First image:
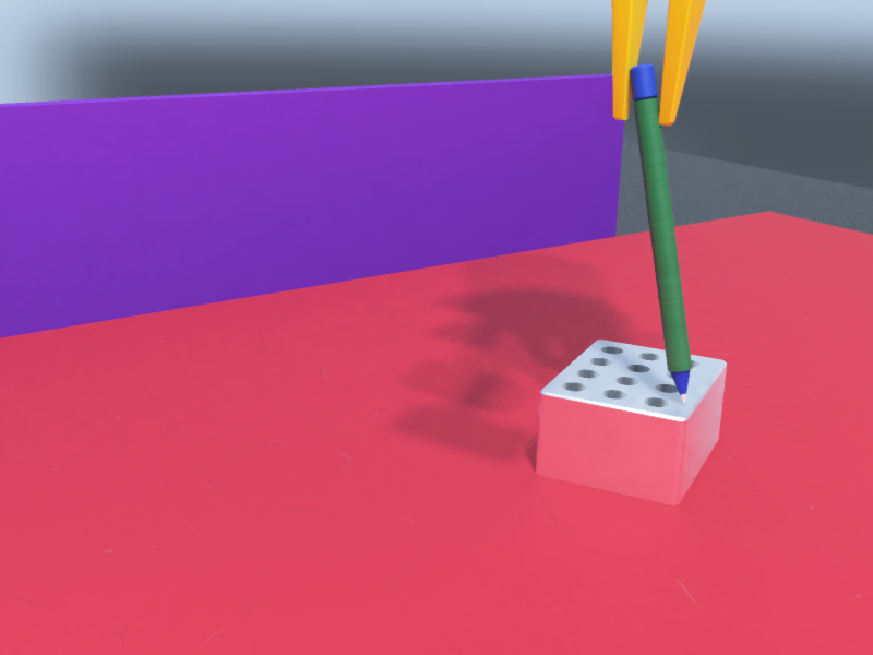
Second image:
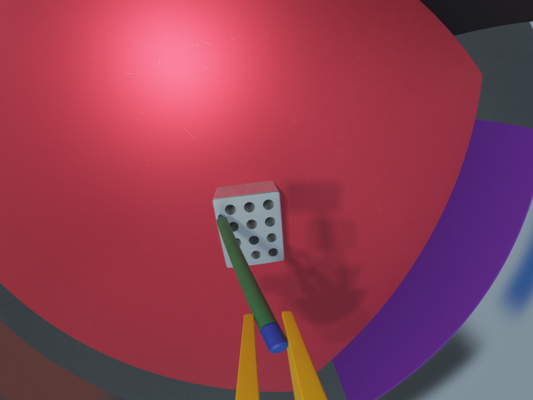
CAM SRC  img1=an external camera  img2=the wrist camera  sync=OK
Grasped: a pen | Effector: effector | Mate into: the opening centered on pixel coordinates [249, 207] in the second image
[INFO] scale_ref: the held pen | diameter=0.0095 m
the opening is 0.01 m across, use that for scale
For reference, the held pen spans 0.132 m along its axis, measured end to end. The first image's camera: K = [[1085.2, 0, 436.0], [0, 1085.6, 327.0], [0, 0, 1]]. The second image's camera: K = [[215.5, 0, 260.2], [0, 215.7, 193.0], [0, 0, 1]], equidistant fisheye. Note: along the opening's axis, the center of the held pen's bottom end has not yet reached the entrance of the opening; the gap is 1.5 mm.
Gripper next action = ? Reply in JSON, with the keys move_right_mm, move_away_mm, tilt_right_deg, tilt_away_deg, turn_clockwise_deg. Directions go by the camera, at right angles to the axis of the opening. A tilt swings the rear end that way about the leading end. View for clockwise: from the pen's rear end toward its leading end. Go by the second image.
{"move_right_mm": 26.8, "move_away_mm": -7.6, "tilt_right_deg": -15, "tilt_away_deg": -4, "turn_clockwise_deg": 0}
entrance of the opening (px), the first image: (614, 394)
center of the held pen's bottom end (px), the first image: (684, 401)
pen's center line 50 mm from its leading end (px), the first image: (668, 276)
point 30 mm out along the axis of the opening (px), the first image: (620, 323)
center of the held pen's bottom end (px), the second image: (219, 214)
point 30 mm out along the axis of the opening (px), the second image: (251, 221)
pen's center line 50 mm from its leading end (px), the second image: (232, 246)
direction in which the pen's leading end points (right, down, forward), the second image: [-0.35, -0.38, 0.86]
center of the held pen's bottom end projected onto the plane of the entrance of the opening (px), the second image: (219, 213)
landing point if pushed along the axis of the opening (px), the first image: (683, 405)
